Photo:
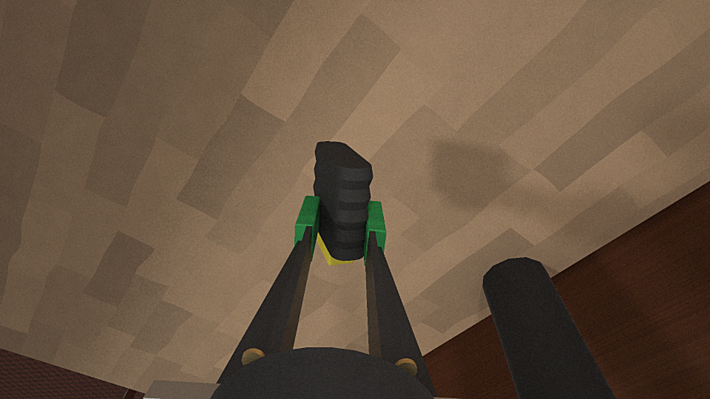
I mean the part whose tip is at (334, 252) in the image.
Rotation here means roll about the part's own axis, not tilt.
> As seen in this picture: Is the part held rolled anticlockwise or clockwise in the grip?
Anticlockwise
